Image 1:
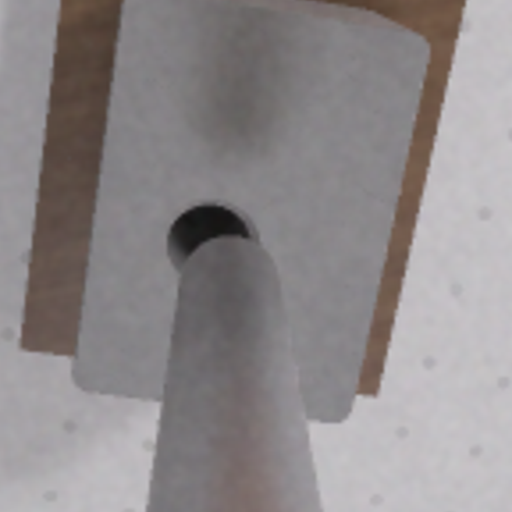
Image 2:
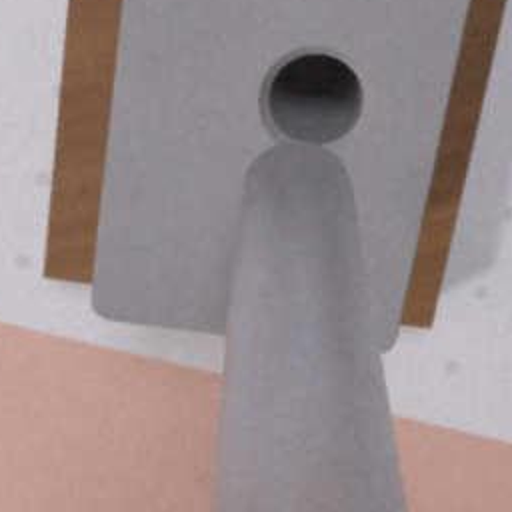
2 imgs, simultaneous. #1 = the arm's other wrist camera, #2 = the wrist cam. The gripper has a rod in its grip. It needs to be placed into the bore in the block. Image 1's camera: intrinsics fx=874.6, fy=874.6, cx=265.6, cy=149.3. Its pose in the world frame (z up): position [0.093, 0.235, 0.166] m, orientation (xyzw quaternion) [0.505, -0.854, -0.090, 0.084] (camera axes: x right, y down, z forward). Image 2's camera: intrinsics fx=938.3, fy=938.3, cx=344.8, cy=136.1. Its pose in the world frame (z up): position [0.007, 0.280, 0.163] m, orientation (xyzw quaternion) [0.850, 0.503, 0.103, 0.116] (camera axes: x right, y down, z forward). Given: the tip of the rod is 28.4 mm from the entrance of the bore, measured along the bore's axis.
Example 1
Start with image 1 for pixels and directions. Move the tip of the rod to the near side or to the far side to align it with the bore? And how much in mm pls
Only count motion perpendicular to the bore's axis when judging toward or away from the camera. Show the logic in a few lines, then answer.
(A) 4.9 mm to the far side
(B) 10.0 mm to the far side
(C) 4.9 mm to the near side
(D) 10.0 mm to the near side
Image 1: tip at (229, 284), bore at (208, 248)
Image 2: tip at (296, 192), bore at (316, 102)
Let g be the gap along the axis, d the offset away from image 1's camera, and s the offset to the right in image 1
s ≈ 3.4 mm
In image 1 it looks 5.2 mm out along the axis: 0.35 g + 0.94 d - 0.03 s = 5.2
In image 2 it looks 11.9 mm out along the axis: 0.27 g - 0.96 d - 0.11 s = 11.9
Solving: g = 28.2 mm, d = -4.9 mm
Final answer: A

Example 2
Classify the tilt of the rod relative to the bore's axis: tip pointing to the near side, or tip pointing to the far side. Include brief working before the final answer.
Tip at (229, 284)
50 mm back along its center line: (233, 466)
If it were straight, that would be at (235, 489)
The difference has a component of 22.4 px to the near side
At about 9.39 px/mm, that's 22.4 / 9.39 = 2.4 mm
Its rear end leans asin(2.4 / 50) = 3° that way, so its tip points to the far side
Final answer: Far side
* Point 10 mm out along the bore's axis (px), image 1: (208, 268)
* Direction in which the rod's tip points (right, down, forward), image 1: [-0.05, -0.19, 0.98]
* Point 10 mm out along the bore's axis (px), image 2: (318, 120)
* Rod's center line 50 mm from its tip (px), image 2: (305, 427)
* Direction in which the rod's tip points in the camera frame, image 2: [-0.06, -0.35, 0.94]
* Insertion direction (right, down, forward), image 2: [-0.06, -0.30, 0.95]
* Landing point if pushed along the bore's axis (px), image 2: (295, 130)
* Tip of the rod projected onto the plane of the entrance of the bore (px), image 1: (227, 223)

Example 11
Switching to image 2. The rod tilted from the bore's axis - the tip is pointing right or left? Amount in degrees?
0 degrees

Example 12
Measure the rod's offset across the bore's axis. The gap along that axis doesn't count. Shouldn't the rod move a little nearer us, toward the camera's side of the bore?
Yes

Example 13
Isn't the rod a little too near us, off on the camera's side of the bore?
No
